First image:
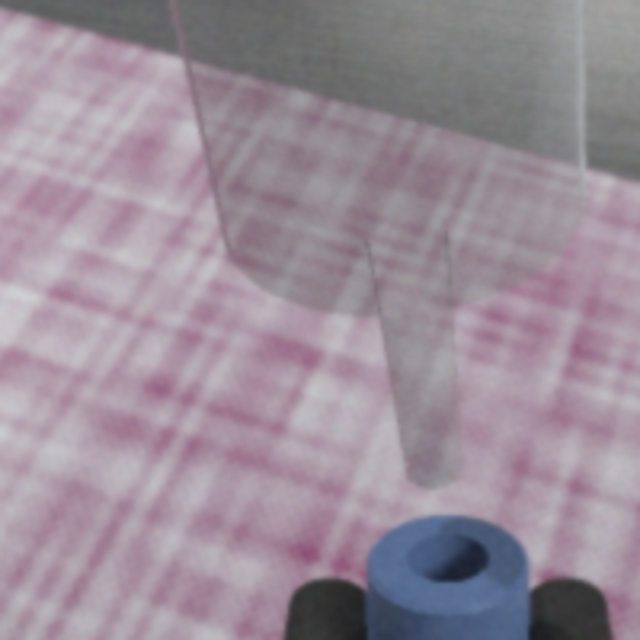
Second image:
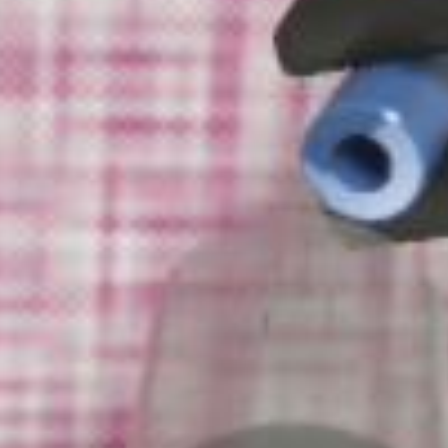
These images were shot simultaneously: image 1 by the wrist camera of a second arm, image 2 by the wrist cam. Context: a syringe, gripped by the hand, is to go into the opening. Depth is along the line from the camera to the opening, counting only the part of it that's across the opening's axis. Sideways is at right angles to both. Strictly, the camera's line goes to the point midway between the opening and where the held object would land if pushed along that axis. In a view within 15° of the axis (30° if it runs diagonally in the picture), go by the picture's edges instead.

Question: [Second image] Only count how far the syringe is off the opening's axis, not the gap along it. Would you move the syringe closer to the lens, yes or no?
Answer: Yes

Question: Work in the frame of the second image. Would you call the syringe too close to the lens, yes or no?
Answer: No

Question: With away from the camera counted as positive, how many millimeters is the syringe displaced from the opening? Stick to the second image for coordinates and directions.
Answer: 3.9 mm

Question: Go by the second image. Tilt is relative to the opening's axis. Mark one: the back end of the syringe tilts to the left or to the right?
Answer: right

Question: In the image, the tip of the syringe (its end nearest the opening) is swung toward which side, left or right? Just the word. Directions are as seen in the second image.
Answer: left

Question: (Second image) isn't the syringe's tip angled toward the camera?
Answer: no

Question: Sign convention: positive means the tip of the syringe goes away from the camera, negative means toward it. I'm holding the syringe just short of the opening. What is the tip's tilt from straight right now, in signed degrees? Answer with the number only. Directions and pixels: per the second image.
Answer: 8

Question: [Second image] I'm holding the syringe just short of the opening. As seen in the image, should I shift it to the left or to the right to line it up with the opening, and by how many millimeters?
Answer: To the right, 2.6 mm
